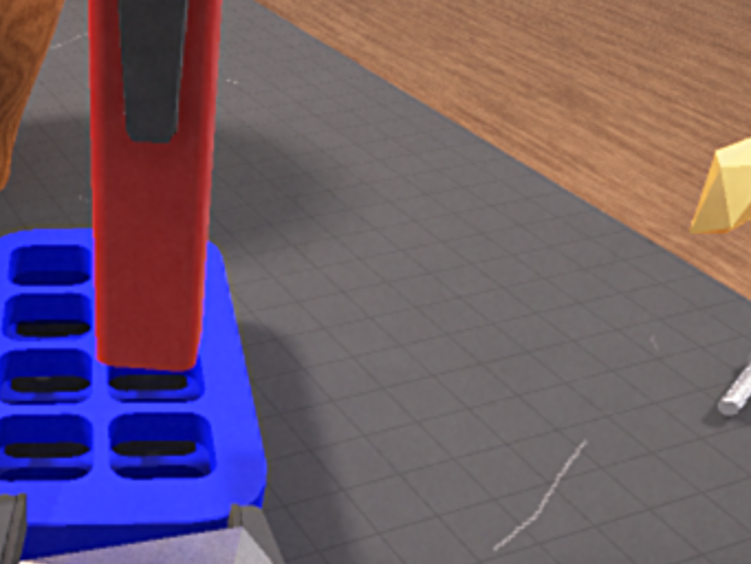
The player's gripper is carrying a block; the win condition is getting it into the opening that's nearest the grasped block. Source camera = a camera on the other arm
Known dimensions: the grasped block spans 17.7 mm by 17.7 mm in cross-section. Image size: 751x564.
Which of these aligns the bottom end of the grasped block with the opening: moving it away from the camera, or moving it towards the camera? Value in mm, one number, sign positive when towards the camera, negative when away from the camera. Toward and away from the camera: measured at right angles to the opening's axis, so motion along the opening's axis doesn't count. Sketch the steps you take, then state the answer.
Tip at (150, 343), opening at (161, 444)
Gap along the axis ≈ 27.0 mm
Pushed straight in, it lands at (146, 458)
Its miss has a component of 14.0 px towards the camera
Scale that way ≈ 3.19 px/mm
Offset = 14.0 / 3.19 = 4.4 mm
So: -4.4
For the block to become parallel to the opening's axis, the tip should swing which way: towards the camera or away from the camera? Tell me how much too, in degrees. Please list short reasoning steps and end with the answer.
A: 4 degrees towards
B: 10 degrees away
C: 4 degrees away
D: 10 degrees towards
Tip at (150, 343)
30 mm back along its center line: (153, 177)
If it were straight, that would be at (154, 182)
The difference has a component of 5.7 px away from the camera
At about 2.75 px/mm, that's 5.7 / 2.75 = 2.1 mm
Its tail end leans asin(2.1 / 30) = 4° that way, so its tip points towards the camera
So: C
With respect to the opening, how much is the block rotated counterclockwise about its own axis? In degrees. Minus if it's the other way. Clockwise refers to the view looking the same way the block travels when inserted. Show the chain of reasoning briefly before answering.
Across its tip, its midline runs from (101, 339) to (199, 347)
Matched to the opening, that would run from (100, 344) to (199, 342)
So it's rolled about 11° clockwise
So: -11
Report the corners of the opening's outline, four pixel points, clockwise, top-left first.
(107, 412), (208, 411), (219, 478), (109, 480)
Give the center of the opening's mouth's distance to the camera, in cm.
19.2 cm
